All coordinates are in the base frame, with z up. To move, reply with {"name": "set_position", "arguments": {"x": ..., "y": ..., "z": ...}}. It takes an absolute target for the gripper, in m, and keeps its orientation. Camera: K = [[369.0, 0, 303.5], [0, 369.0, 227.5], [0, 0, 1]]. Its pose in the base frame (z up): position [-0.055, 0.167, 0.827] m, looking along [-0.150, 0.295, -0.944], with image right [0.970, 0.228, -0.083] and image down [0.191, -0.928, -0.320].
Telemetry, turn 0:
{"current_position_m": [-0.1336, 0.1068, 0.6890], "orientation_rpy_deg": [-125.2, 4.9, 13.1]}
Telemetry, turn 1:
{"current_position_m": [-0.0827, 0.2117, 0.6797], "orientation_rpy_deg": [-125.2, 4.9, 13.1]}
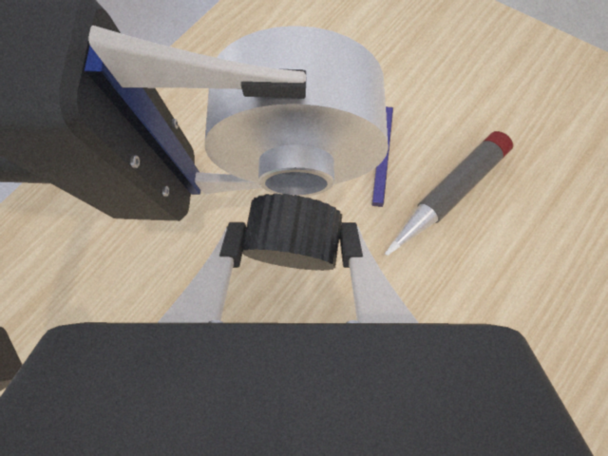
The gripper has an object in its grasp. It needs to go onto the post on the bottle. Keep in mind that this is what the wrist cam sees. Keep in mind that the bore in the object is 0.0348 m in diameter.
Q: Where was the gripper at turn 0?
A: [-0.1336, 0.1068, 0.6890]
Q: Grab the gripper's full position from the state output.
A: [-0.0827, 0.2117, 0.6797]
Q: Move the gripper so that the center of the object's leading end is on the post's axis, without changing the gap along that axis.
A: {"name": "set_position", "arguments": {"x": -0.0835, "y": 0.2118, "z": 0.6752}}
